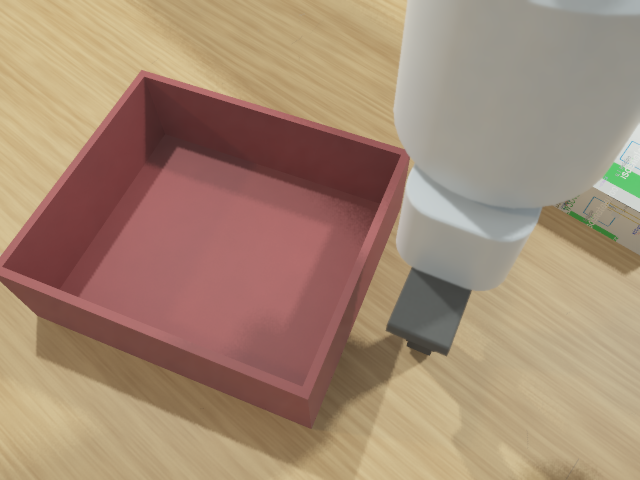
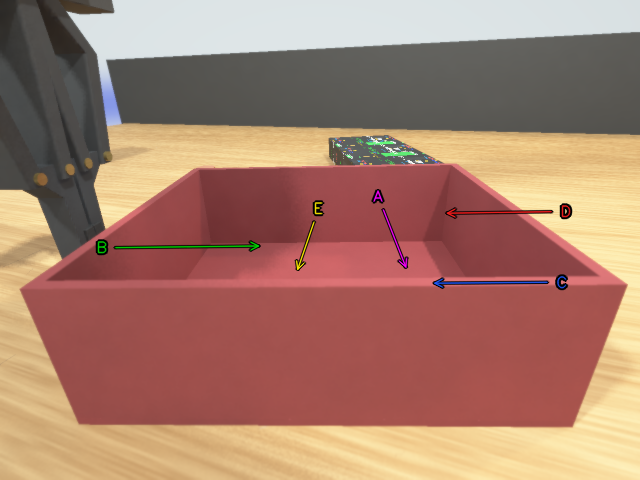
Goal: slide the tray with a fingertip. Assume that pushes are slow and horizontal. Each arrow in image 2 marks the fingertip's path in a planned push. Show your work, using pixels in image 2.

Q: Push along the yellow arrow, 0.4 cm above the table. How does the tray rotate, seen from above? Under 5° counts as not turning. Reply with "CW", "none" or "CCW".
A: Center of mass: [322, 271]
Path: [314, 221] to [297, 269]
Looking along the push, its line passes 1.7 cm right of the center of mass.
Pushing on the right turns it counterclockwise.
Answer: CCW
